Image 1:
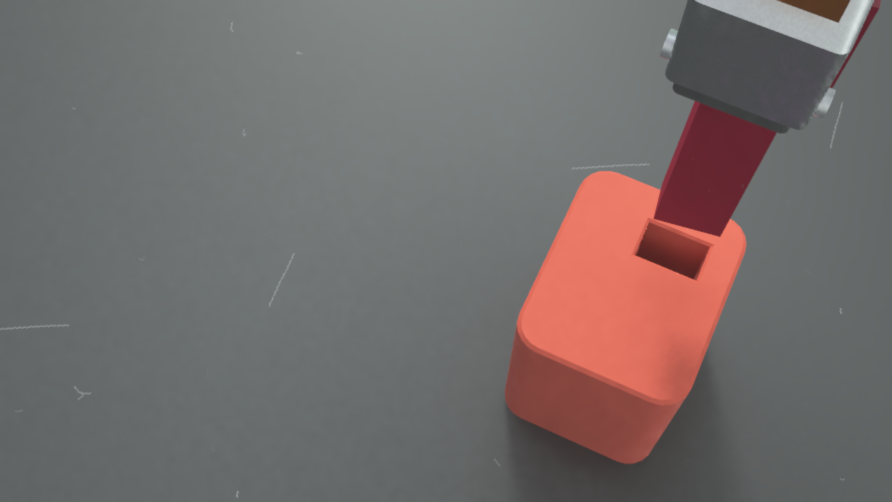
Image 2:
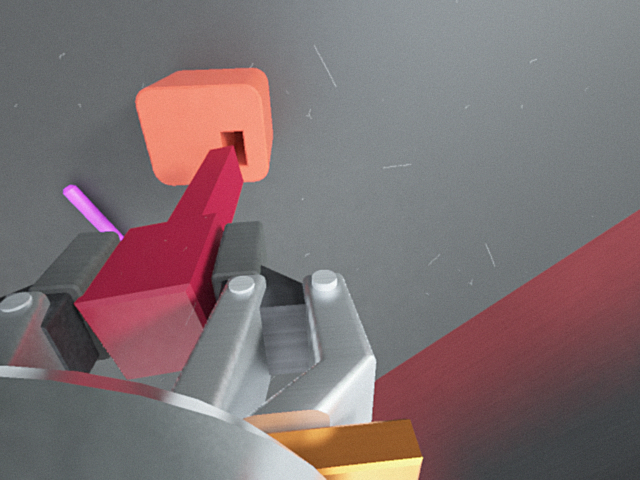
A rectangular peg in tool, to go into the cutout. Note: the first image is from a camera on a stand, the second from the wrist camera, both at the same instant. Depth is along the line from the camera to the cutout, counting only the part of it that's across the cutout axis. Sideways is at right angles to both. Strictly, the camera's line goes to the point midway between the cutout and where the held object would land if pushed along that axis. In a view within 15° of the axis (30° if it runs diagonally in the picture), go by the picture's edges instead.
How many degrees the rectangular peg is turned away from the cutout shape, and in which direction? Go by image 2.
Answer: 8° counterclockwise
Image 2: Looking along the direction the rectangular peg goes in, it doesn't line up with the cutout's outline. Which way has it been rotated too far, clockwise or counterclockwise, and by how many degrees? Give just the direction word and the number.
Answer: counterclockwise 8
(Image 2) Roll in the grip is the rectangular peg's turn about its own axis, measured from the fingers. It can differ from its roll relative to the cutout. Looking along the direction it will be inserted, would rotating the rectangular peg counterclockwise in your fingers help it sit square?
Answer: No
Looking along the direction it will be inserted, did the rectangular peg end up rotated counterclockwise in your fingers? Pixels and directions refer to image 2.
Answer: Yes
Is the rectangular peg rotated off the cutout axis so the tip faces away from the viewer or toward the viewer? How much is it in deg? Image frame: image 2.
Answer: Toward, 1 degree
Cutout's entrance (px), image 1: (672, 249)
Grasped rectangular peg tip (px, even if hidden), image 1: (689, 211)
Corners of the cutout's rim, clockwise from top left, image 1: (649, 220), (710, 245), (697, 279), (635, 254)
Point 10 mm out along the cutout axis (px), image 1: (680, 232)
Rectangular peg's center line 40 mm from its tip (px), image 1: (729, 126)
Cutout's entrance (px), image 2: (233, 149)
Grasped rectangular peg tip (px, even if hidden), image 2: (227, 164)
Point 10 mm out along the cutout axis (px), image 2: (231, 156)
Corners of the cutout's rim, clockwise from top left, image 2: (219, 132), (242, 131), (247, 165), (225, 166)
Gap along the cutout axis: 2.14 cm
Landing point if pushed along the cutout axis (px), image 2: (233, 149)
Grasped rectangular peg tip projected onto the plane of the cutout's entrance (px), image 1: (673, 249)
